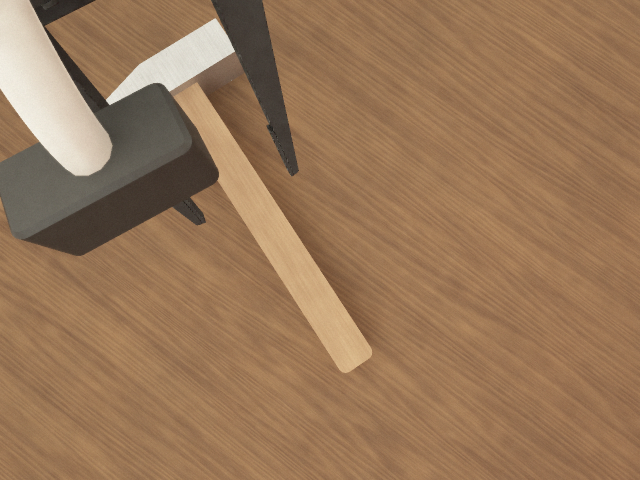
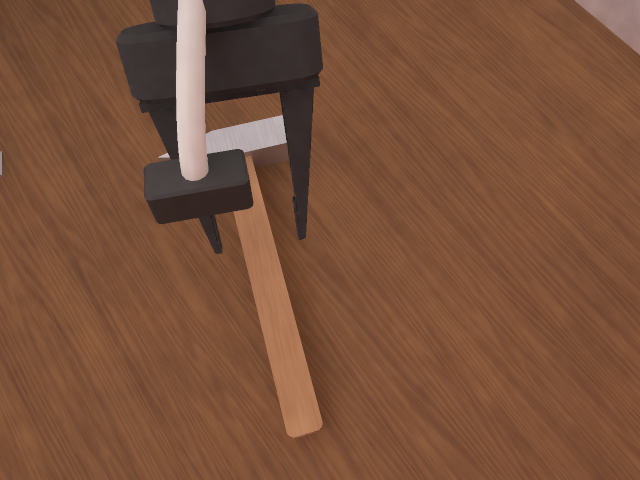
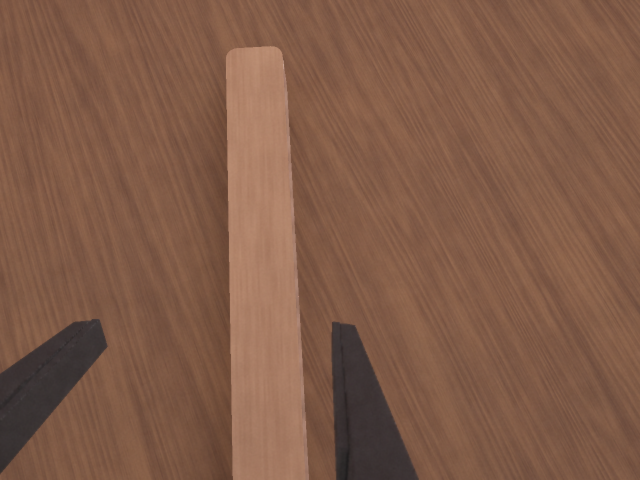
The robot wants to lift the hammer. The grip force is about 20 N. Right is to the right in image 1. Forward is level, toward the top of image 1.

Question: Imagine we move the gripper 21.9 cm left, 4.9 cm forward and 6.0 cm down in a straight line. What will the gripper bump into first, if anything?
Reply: Nothing
